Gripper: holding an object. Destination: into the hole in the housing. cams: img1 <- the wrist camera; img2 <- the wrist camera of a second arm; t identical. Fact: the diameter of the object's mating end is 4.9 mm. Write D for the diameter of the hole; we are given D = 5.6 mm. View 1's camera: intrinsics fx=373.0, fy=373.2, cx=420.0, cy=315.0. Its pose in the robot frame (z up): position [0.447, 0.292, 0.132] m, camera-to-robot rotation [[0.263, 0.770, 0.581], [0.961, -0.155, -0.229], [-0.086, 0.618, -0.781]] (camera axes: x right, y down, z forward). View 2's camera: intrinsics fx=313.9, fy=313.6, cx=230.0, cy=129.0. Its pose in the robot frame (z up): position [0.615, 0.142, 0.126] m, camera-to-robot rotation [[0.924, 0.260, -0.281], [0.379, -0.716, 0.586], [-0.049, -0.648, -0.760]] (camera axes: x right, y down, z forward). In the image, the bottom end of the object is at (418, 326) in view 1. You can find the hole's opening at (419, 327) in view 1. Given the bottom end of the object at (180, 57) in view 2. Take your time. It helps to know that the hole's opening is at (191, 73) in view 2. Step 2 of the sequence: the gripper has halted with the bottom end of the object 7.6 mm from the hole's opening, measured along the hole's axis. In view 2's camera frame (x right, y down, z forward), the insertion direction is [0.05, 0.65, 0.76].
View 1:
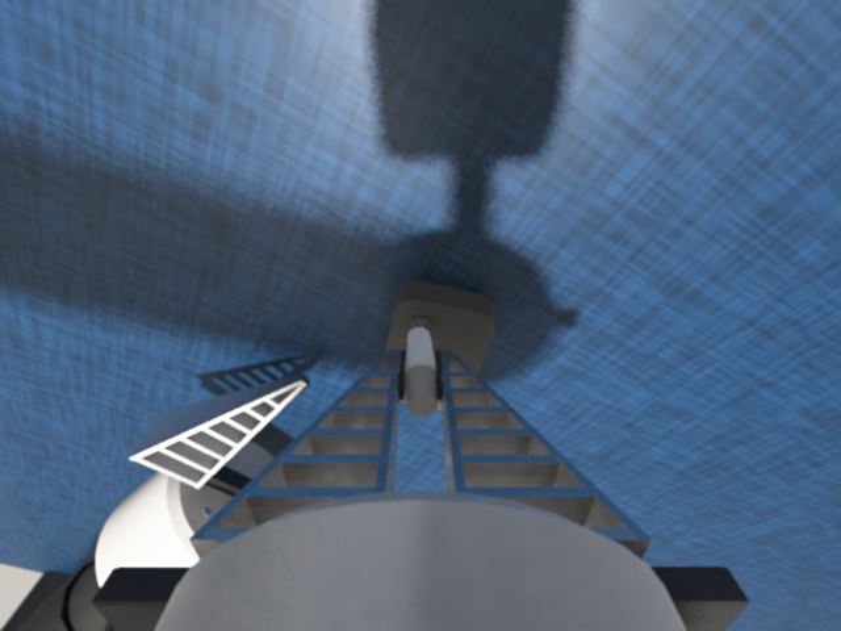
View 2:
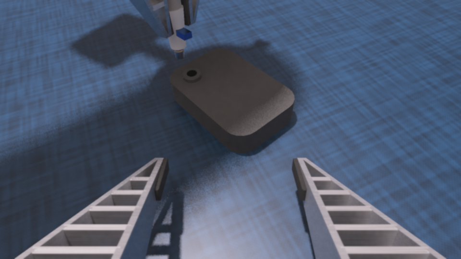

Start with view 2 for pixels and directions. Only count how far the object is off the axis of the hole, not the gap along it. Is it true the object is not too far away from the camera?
No
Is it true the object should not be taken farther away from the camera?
Yes
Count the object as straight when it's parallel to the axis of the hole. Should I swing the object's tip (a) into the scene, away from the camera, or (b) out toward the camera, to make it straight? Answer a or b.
a
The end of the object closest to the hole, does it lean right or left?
It leans left.
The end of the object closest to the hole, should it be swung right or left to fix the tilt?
It should be swung right.
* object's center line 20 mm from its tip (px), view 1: (420, 361)
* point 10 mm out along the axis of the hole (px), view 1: (417, 344)
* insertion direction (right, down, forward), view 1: [0.09, -0.62, 0.78]
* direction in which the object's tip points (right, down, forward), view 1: [-0.03, -0.56, 0.83]
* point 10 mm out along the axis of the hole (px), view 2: (189, 58)
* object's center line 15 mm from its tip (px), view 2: (175, 30)
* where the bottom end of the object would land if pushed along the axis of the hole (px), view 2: (182, 68)
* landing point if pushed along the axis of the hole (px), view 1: (420, 313)
